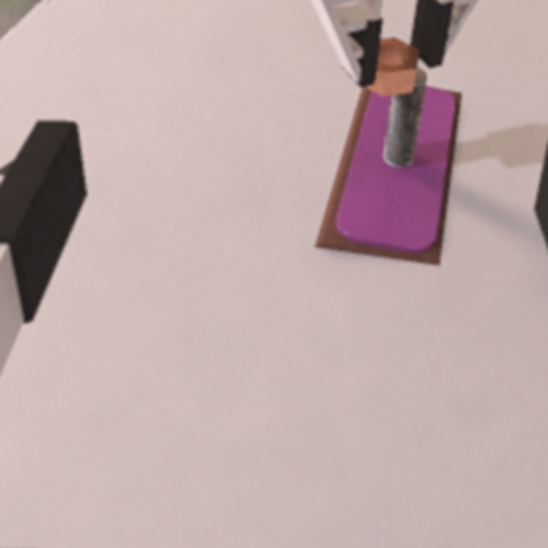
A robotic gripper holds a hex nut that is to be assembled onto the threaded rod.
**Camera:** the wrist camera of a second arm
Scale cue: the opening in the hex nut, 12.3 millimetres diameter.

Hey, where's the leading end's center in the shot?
[387, 78]

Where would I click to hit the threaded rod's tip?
[411, 74]

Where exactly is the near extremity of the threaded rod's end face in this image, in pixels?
[410, 83]

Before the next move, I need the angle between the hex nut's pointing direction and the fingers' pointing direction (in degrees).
0°

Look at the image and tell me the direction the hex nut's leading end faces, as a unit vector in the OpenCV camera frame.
[-0.08, 0.79, 0.61]

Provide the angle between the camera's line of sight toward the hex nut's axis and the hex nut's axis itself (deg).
53°

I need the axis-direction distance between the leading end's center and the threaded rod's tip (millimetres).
0.9 mm

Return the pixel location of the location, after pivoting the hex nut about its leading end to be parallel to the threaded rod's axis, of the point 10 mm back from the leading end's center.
[390, 54]

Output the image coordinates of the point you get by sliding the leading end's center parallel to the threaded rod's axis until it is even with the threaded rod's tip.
[386, 80]

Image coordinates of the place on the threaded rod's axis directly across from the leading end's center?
[411, 72]

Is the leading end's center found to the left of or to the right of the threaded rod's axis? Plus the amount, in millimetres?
Left, 8.3 mm

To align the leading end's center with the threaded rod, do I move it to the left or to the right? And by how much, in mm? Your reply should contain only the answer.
Right, 8.3 mm

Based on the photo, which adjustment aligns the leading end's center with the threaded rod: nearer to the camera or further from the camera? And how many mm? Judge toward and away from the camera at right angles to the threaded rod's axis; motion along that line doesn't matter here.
Further, 5.6 mm

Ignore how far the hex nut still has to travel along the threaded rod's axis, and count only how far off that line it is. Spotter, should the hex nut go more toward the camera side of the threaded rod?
No

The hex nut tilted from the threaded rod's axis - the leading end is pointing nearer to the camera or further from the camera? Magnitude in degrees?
0°
